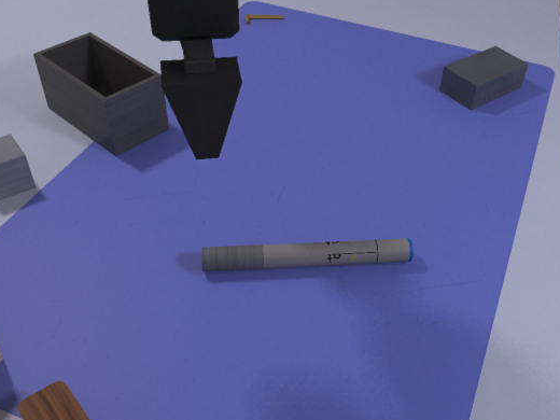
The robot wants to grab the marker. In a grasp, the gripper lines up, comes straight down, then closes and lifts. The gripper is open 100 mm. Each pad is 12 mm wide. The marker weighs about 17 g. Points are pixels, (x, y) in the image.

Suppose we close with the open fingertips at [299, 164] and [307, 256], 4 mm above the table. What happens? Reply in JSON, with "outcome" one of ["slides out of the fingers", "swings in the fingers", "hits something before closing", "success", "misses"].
{"outcome": "hits something before closing"}
